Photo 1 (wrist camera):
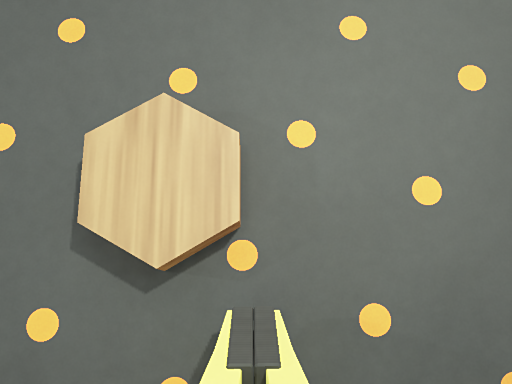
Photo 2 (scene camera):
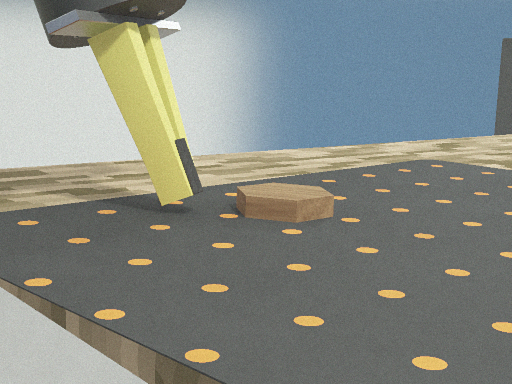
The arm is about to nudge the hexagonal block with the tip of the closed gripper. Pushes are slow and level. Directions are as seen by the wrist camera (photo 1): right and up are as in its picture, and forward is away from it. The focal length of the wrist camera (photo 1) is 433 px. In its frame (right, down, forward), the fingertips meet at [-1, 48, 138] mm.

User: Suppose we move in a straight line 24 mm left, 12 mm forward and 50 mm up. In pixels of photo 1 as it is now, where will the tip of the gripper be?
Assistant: [185, 185]

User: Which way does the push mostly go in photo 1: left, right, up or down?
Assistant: up

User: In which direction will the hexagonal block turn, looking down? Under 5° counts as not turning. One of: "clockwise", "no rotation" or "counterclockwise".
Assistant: counterclockwise
